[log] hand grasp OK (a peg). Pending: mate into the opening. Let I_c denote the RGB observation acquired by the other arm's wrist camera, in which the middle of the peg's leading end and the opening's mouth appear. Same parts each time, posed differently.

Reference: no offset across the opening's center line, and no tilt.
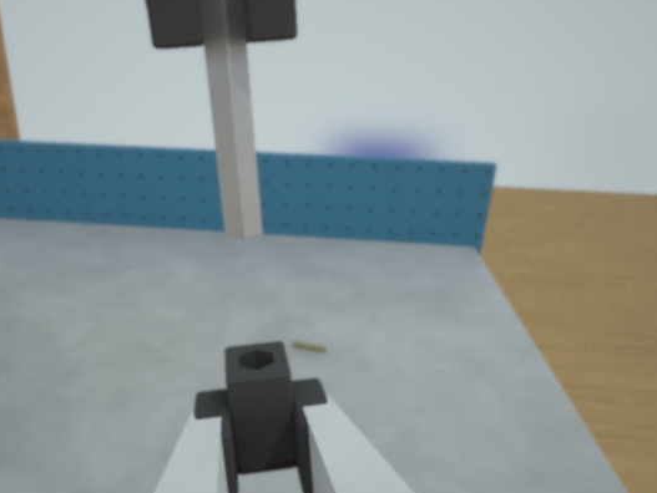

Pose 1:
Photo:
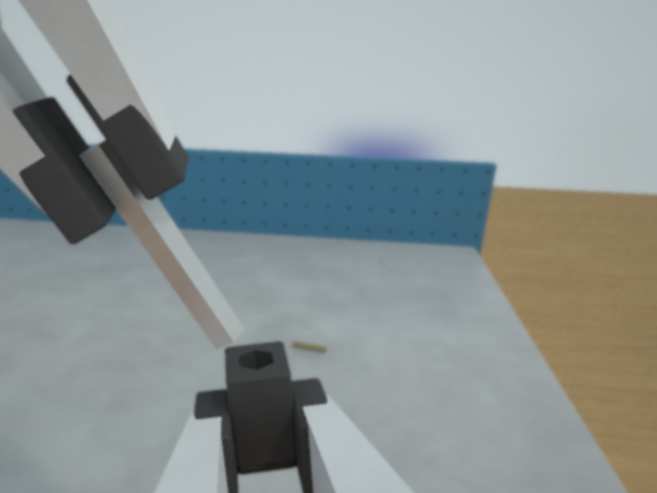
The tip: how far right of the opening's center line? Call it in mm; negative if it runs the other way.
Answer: -5.0
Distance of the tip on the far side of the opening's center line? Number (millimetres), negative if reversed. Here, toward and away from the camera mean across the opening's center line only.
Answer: -1.0
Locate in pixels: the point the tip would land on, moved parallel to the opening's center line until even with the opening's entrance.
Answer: (231, 365)

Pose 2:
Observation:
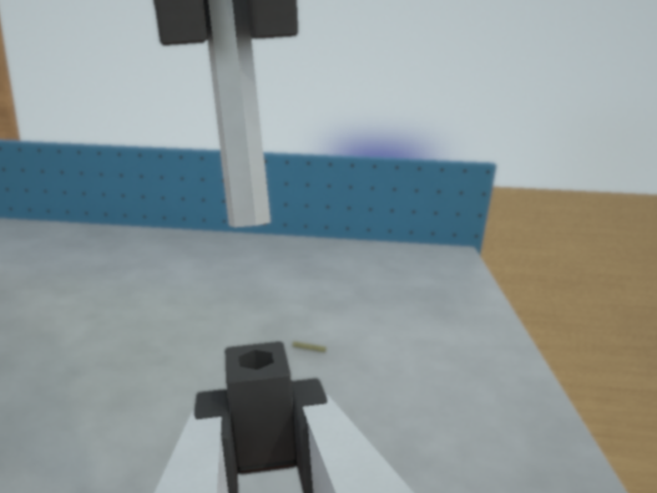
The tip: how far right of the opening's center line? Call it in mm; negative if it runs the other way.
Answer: +1.2
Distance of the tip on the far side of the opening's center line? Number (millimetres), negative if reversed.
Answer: -0.2
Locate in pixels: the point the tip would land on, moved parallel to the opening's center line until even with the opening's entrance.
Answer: (262, 359)
